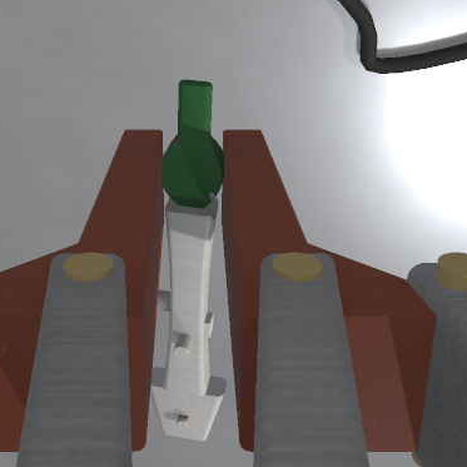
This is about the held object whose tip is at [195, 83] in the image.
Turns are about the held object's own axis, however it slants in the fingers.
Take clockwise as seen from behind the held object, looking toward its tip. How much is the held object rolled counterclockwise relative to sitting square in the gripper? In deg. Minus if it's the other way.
12
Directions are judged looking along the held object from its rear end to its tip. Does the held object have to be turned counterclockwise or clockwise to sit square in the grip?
clockwise
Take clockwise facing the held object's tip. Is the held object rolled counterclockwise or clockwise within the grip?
clockwise
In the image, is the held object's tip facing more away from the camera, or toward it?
toward
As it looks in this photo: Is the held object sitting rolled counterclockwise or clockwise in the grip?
clockwise
